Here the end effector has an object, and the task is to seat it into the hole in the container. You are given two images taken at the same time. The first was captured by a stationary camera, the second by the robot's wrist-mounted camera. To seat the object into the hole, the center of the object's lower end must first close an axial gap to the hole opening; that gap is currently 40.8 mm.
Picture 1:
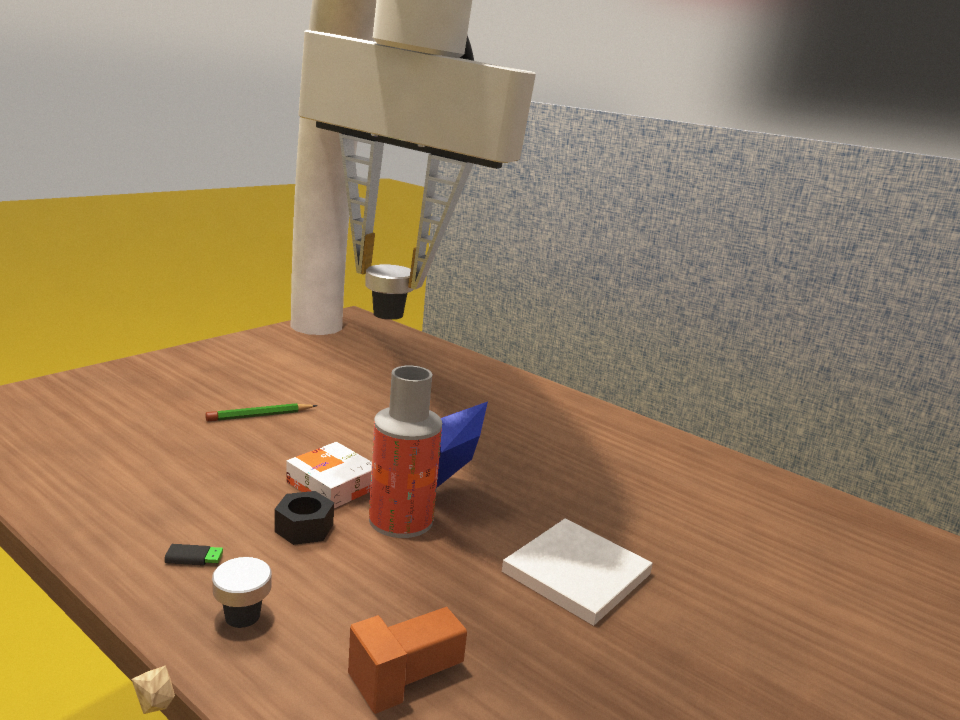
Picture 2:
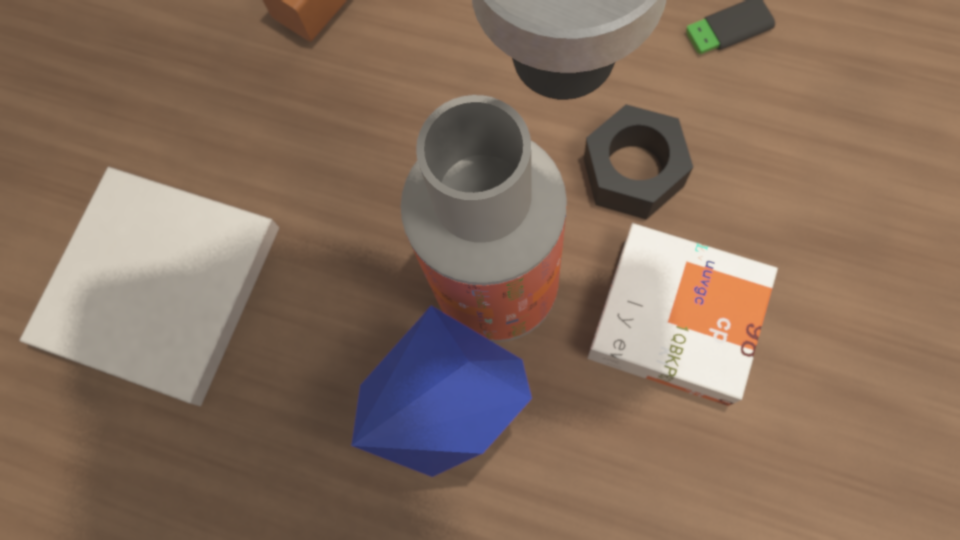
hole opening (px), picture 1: [412, 373]
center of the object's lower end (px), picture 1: [388, 314]
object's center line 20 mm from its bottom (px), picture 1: [389, 288]
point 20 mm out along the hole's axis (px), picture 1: [413, 347]
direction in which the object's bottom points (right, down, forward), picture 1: [-0.10, 0.93, 0.36]
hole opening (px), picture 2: [473, 146]
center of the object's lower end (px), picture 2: [563, 54]
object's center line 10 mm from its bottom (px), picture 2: [565, 25]
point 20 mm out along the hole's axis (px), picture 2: [467, 108]
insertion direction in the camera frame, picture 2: [0.06, 0.28, 0.96]
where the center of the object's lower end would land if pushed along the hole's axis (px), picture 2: [558, 142]
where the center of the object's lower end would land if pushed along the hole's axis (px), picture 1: [385, 366]
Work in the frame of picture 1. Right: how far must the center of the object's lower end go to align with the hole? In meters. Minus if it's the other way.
0.020
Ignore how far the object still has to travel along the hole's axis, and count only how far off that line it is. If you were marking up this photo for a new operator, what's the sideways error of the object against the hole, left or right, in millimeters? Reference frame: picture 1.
Left, 20 mm
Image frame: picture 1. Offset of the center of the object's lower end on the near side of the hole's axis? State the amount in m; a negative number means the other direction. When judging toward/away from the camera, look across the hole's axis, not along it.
-0.009
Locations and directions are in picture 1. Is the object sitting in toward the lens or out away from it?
out
